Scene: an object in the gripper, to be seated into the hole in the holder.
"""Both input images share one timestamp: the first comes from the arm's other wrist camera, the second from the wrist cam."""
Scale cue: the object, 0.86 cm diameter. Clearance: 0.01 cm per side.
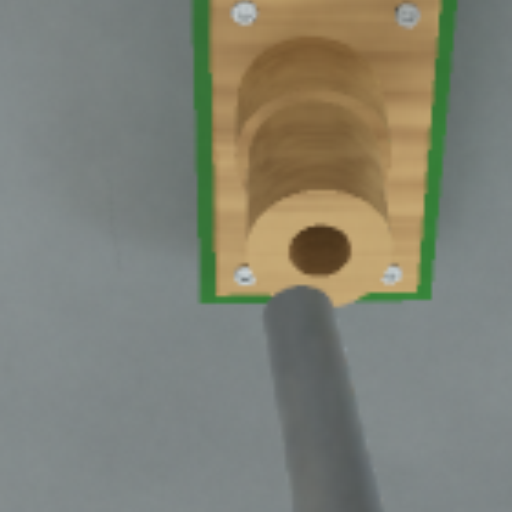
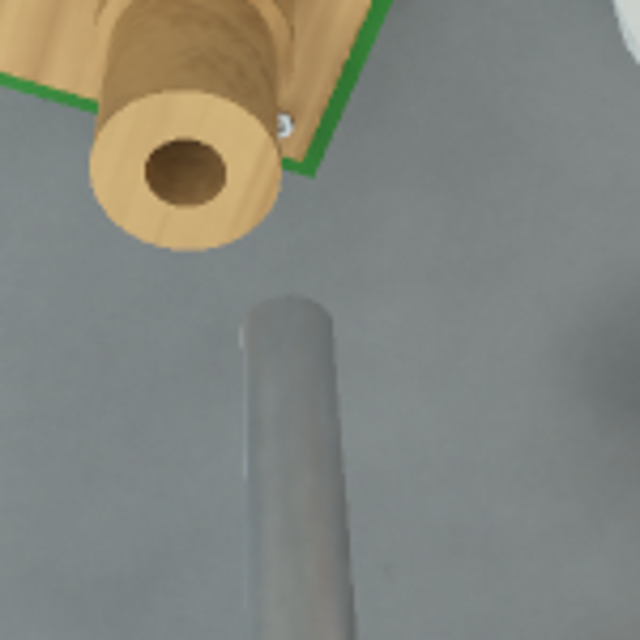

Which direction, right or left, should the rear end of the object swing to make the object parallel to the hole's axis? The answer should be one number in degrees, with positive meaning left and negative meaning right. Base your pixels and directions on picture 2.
1

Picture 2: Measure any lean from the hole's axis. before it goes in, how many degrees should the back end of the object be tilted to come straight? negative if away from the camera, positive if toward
+6°

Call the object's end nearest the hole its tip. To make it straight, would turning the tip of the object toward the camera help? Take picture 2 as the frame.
No
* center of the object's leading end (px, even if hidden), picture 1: (297, 311)
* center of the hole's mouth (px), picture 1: (320, 251)
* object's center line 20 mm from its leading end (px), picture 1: (320, 422)
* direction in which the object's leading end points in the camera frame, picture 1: [-0.21, -0.47, 0.86]
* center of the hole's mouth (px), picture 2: (185, 173)
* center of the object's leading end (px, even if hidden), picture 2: (287, 321)
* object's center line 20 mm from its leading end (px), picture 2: (295, 489)
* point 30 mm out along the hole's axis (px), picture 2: (174, 355)
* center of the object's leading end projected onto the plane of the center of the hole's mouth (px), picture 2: (283, 170)
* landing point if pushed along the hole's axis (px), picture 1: (293, 193)

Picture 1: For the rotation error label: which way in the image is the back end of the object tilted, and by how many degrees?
Right, 6°

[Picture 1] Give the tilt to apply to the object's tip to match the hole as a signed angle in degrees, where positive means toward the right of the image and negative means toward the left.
+6°
